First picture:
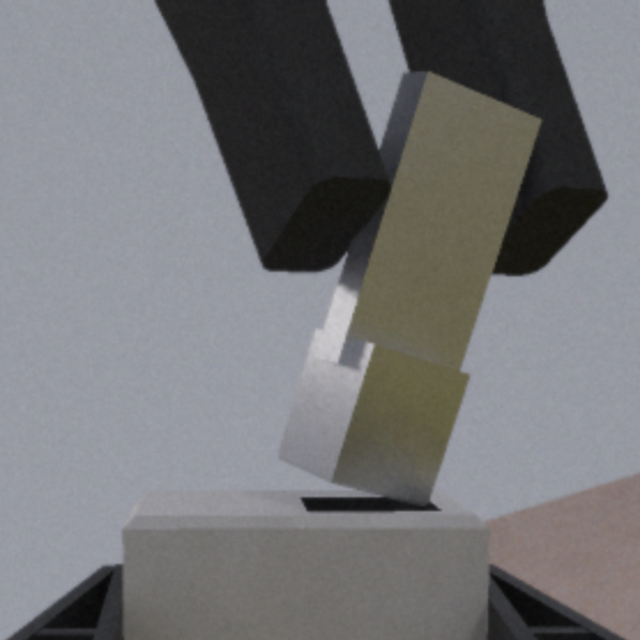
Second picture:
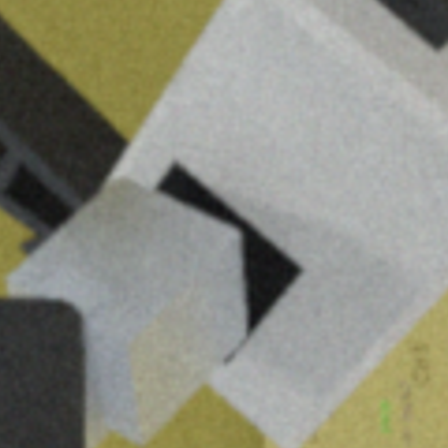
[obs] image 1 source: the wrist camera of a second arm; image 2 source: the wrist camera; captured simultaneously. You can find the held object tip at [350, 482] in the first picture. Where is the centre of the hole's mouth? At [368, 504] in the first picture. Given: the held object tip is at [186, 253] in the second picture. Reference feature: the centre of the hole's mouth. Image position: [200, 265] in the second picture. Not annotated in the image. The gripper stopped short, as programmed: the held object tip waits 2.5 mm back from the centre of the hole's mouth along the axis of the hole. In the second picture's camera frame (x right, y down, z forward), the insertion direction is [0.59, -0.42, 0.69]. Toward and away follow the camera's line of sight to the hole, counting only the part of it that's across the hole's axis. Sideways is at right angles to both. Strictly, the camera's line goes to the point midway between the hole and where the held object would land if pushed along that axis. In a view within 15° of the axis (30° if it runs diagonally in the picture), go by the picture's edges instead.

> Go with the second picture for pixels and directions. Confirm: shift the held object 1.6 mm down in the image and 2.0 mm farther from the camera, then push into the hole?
No. Swing the held object's rear end 17° closer to the camera, pivoting on its tip. Twist it 26° clockwise, as seen from its rear end. Then make that move, and push it straight in.

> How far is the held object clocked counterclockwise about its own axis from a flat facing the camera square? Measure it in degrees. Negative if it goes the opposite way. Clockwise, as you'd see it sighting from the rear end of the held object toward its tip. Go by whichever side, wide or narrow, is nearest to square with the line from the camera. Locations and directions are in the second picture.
+33

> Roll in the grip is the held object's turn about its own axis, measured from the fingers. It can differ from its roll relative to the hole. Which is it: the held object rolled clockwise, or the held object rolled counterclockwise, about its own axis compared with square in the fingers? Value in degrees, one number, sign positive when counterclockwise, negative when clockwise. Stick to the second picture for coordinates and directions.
-1
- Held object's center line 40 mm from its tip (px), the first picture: [462, 128]
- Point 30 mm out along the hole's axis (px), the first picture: [371, 232]
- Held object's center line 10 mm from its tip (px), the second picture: [114, 324]
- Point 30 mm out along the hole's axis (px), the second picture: [8, 443]
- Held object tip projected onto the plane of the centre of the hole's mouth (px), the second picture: [200, 240]
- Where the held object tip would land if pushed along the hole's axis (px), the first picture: [350, 505]
